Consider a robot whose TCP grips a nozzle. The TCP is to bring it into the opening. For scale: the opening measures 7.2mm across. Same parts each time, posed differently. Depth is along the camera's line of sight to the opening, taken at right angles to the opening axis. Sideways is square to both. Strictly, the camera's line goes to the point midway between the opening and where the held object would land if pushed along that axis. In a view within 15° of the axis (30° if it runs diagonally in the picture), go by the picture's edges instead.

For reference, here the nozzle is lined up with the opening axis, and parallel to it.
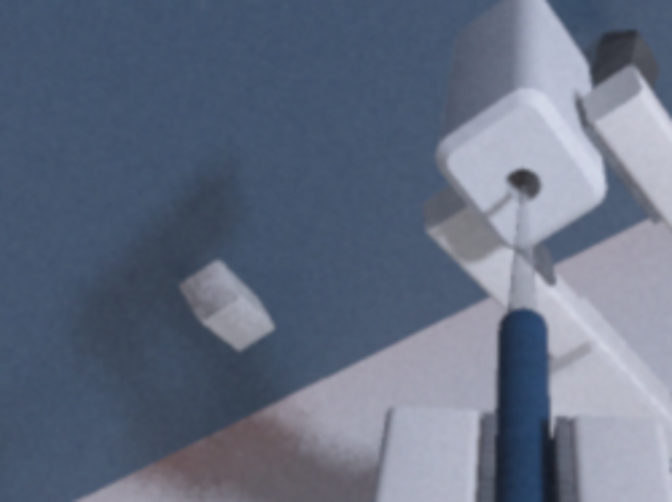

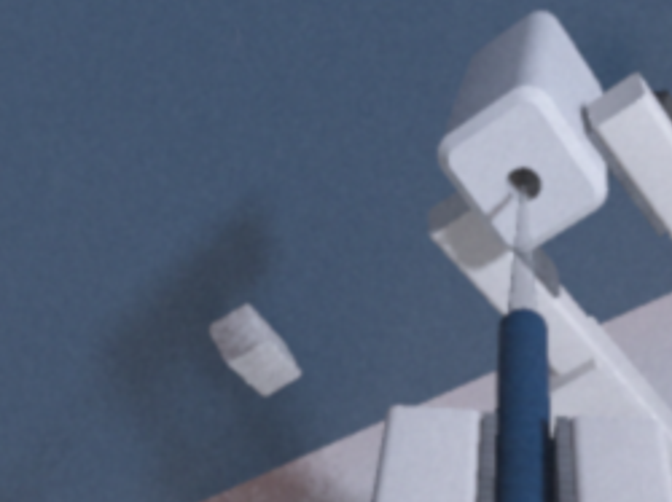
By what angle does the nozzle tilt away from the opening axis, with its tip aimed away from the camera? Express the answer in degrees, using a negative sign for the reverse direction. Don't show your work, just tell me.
-4
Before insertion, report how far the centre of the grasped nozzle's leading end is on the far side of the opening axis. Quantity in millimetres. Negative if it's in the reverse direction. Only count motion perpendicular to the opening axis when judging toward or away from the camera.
0.1
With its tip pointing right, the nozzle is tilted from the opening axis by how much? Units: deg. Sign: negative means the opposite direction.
-3
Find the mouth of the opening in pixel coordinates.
x=523, y=184
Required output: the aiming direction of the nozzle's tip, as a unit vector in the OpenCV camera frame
[0.01, -0.59, 0.80]

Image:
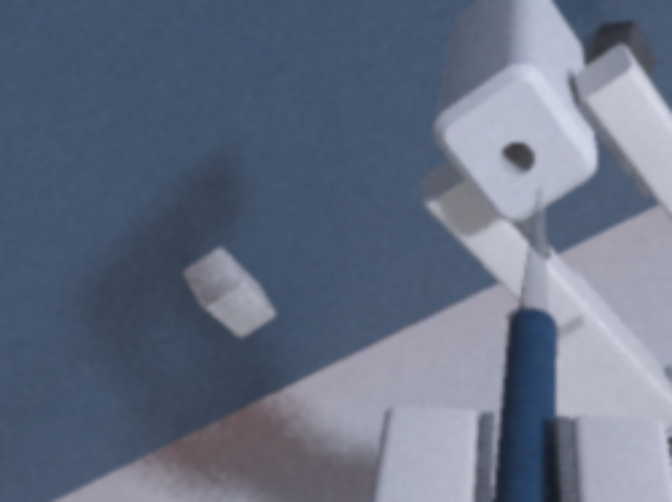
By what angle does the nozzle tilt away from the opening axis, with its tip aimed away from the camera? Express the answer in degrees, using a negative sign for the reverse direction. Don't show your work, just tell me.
0
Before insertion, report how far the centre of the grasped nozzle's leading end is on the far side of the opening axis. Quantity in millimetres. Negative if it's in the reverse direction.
0.8
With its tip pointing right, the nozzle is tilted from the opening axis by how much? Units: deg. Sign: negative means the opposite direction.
2
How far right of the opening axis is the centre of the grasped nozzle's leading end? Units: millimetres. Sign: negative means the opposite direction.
4.4
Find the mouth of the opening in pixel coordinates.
x=517, y=158
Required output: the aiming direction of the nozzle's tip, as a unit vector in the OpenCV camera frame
[0.05, -0.60, 0.80]

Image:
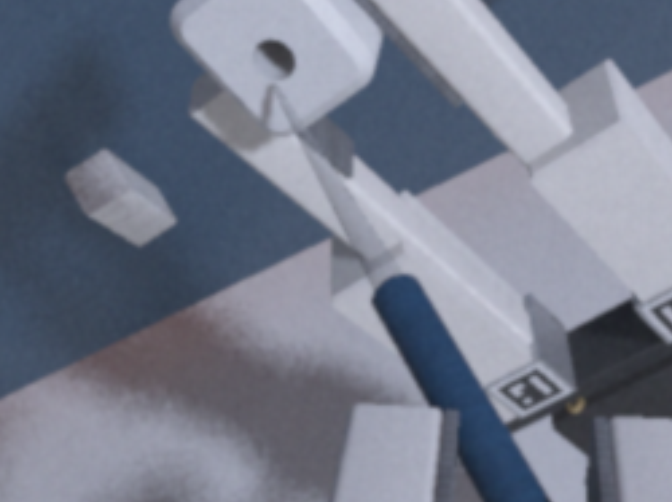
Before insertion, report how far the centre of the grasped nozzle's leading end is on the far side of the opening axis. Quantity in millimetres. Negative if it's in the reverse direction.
3.5
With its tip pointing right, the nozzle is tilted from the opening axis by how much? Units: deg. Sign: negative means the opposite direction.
-32
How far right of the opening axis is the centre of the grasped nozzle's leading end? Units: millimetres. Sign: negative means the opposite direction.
1.5
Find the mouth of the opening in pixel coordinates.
x=274, y=60
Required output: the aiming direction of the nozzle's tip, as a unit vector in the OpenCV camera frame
[-0.46, -0.75, 0.48]

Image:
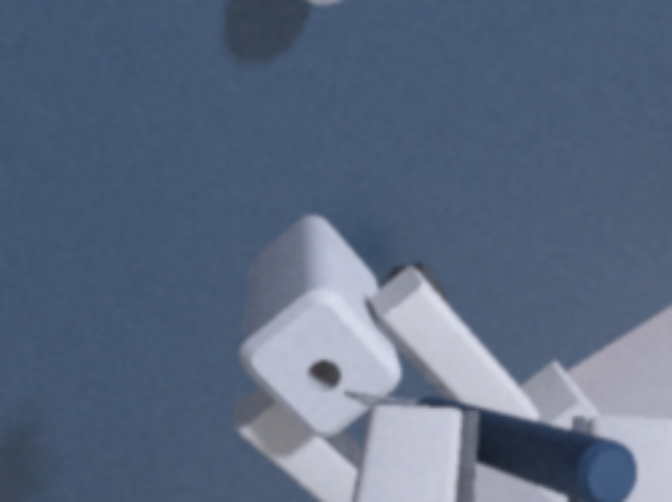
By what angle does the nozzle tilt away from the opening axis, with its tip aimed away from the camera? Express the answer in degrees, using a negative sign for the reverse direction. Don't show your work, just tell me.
16
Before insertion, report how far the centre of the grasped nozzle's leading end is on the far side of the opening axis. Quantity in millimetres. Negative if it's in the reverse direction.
-0.9
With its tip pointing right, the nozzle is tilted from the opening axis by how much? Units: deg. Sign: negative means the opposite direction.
-14
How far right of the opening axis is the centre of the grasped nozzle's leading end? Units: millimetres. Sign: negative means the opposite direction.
4.0
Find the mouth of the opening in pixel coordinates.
x=324, y=375
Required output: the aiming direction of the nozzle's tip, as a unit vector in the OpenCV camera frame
[-0.41, -0.09, 0.91]

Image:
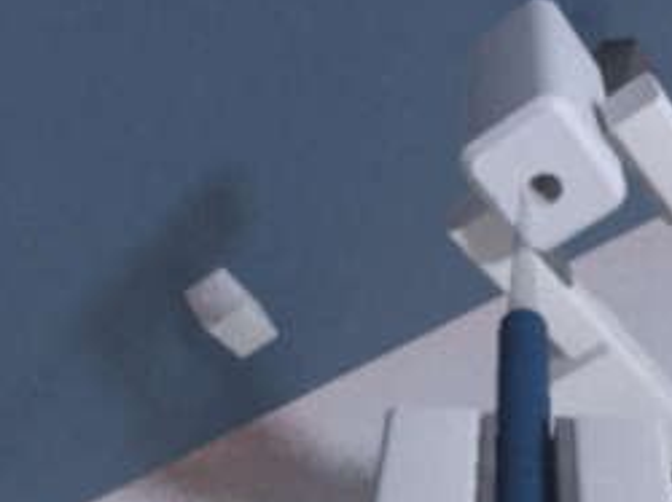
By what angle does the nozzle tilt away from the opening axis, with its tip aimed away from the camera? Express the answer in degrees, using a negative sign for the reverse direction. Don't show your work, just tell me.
0
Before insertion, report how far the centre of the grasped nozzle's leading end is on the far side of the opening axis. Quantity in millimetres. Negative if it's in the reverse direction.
-3.3
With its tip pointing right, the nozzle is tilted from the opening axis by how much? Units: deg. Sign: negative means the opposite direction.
1
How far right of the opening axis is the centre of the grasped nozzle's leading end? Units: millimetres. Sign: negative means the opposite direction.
-4.3
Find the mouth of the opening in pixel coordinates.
x=545, y=189
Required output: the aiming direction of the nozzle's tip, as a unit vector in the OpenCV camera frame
[0.01, -0.59, 0.80]

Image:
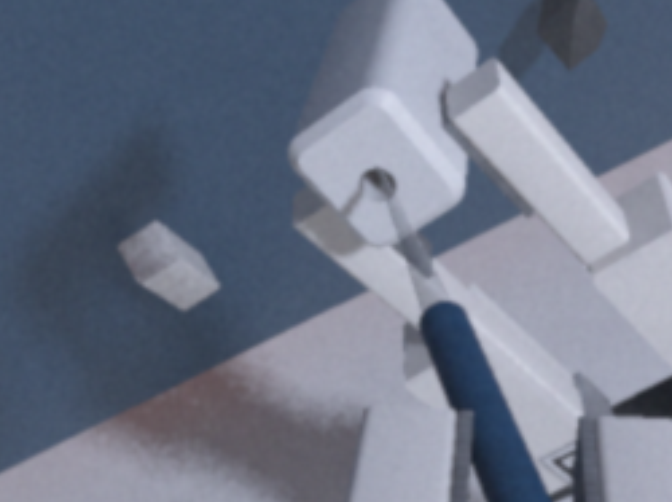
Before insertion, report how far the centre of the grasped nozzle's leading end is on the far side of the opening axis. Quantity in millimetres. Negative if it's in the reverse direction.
-3.9
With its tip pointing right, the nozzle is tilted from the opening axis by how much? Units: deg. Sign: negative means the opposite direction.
-17
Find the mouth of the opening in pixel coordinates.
x=377, y=185
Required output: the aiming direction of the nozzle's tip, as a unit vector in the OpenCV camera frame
[-0.29, -0.62, 0.73]

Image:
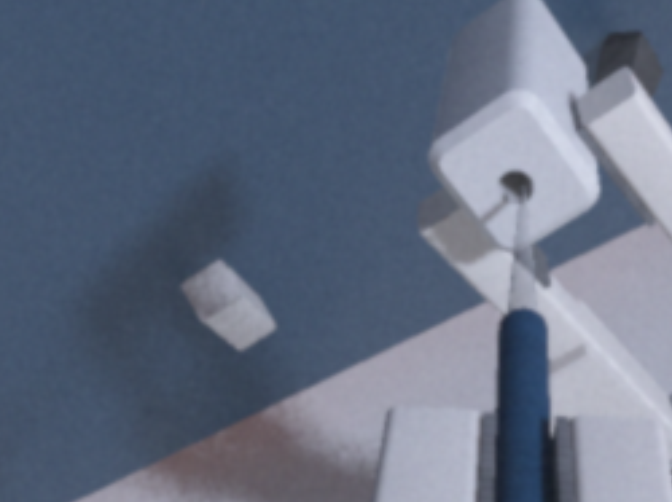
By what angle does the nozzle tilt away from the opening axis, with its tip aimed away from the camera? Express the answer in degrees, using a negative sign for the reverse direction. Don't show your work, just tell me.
0
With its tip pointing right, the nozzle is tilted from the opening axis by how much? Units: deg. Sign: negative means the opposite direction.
-1
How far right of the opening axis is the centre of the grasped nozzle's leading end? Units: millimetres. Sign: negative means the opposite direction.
1.4
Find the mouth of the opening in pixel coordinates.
x=515, y=187
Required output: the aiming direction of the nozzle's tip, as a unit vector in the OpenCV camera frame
[0.01, -0.59, 0.80]
